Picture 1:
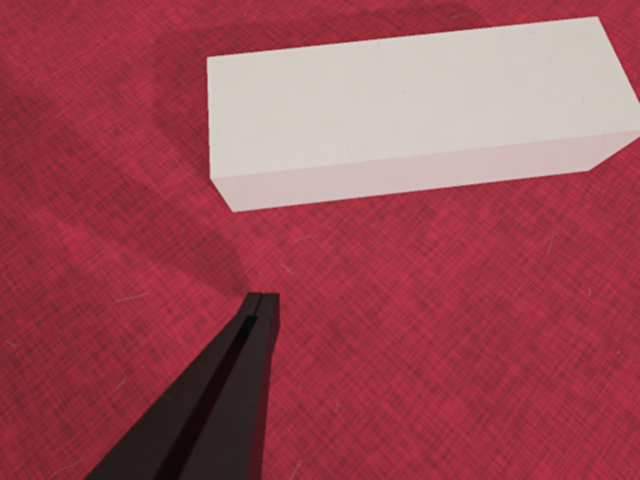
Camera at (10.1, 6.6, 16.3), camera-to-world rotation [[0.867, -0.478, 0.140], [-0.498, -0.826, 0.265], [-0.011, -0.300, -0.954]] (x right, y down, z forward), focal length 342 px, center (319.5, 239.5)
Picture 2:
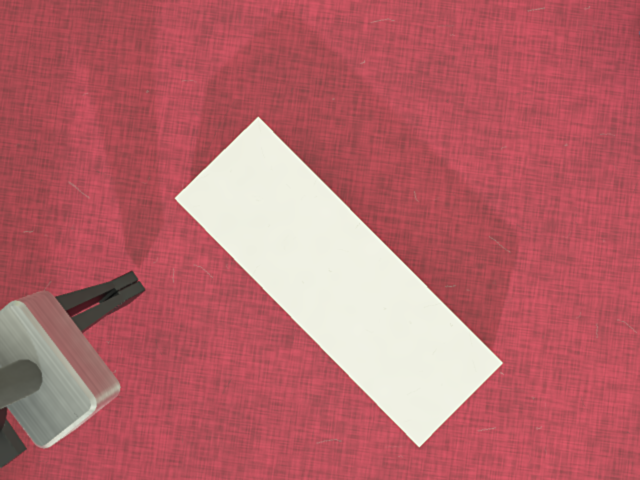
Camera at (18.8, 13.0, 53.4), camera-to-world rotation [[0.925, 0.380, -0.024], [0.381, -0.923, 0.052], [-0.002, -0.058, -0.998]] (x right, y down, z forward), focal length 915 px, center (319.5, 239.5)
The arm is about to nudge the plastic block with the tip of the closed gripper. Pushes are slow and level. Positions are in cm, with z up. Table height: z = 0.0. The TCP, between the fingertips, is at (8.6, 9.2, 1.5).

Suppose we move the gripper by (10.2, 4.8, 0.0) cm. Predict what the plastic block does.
It slides, and turns clockwise by about 10° (seen from above).

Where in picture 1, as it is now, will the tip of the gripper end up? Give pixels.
(400, 125)

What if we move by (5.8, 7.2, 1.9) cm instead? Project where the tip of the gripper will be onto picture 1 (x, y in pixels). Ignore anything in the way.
(298, 102)
